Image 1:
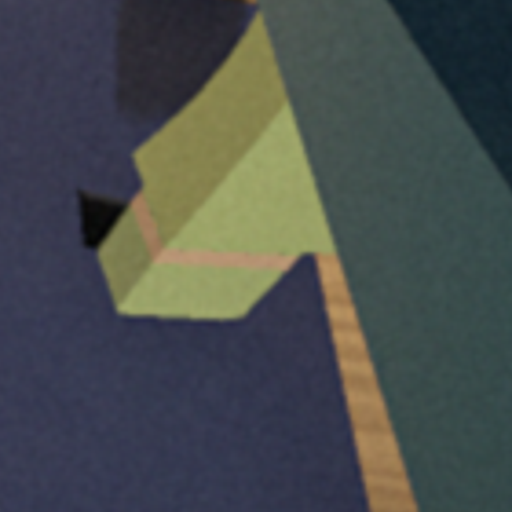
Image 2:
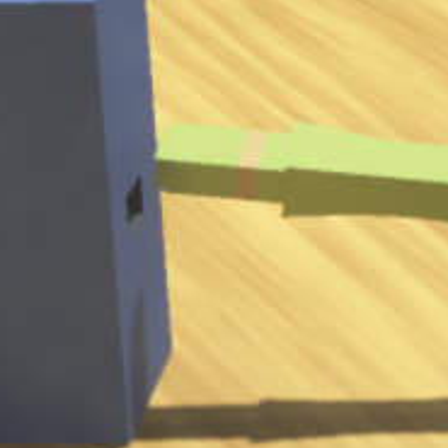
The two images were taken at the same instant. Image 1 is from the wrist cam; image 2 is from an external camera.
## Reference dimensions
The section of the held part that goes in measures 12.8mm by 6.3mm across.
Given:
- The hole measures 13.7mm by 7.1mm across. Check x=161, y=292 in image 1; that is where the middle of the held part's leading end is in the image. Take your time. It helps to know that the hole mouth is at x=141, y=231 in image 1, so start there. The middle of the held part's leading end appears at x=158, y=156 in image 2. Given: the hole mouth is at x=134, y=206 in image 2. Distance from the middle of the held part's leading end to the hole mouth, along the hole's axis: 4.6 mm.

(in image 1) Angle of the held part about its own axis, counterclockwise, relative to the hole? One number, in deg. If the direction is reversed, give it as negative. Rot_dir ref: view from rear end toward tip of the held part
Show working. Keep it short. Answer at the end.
Across its tip, its midline runs from x=152, y=269 to x=169, y=316
Matched to the hole, that would run from x=157, y=269 to x=165, y=315
So it's rolled about 10° counterclockwise
=> 10
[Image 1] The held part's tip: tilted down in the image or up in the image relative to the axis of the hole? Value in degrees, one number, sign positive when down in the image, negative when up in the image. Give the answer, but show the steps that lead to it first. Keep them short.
Tip at x=161, y=292
30 mm back along its center line: x=267, y=160
If it were straight, that would be at x=291, y=201
The difference has a component of 46.2 px up in the image
At about 11.75 px/mm, that's 46.2 / 11.75 = 3.9 mm
Its rear end leans asin(3.9 / 30) = 7° that way, so its tip points down in the image
=> 7
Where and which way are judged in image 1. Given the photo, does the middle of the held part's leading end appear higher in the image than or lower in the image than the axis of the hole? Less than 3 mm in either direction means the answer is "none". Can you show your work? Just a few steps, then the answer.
Tip at x=161, y=292, hole at x=141, y=231
Gap along the axis ≈ 4.6 mm
Pushed straight in, it lands at x=145, y=303
Its miss has a component of 76.8 px down in the image
Scale that way ≈ 9.59 px/mm
Offset = 76.8 / 9.59 = 8.0 mm
=> Lower
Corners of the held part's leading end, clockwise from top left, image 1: x=103, y=266, x=201, y=272, x=220, y=319, x=119, y=313
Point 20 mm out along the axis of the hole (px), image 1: x=214, y=171
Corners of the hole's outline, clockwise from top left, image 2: x=140, y=172, x=143, y=212, x=129, y=240, x=125, y=199
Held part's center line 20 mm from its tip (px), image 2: x=278, y=167
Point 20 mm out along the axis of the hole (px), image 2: x=253, y=204
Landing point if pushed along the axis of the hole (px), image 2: x=131, y=156
